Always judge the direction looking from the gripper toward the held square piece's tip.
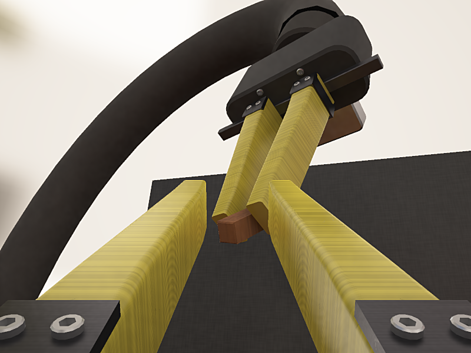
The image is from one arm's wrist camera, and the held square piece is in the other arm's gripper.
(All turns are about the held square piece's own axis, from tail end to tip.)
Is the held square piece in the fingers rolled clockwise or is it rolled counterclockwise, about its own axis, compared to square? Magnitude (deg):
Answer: 15° counterclockwise
